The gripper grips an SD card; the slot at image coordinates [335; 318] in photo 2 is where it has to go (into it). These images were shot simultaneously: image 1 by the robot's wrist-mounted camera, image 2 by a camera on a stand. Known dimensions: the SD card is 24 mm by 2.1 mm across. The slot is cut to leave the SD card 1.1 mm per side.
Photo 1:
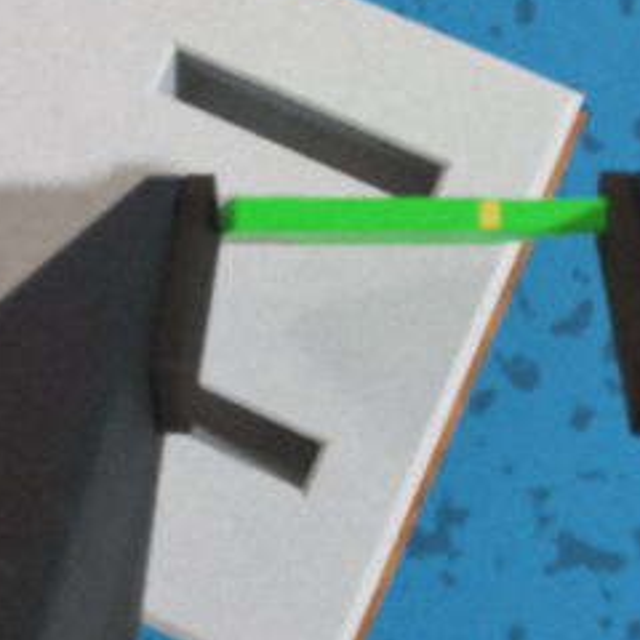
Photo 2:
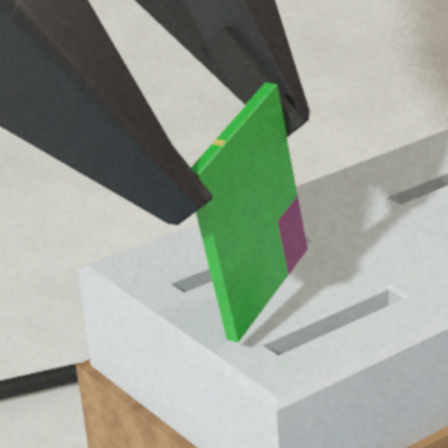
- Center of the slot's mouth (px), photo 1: (297, 127)
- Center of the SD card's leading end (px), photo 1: (347, 232)
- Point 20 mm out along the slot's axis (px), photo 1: (278, 93)
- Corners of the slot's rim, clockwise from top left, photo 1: (174, 46), (444, 165), (424, 210), (154, 89)
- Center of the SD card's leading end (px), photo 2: (268, 294)
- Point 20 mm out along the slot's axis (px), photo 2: (331, 207)
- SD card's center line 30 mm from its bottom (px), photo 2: (235, 137)
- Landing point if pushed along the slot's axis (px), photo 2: (270, 319)
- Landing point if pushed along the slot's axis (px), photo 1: (349, 235)
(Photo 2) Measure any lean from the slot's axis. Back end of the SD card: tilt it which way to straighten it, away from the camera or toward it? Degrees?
Away from the camera, 8.8°
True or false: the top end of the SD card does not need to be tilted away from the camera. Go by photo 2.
False
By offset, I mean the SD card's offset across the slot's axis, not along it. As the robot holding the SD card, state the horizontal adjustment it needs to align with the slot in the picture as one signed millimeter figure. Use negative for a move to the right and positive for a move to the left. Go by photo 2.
-10 mm
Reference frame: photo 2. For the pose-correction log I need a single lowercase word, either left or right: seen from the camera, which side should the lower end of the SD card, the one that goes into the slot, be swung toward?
left
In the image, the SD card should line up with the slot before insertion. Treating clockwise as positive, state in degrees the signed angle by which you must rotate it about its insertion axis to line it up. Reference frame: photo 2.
+24.4°
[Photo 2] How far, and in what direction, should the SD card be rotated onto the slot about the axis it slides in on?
24.4 degrees clockwise
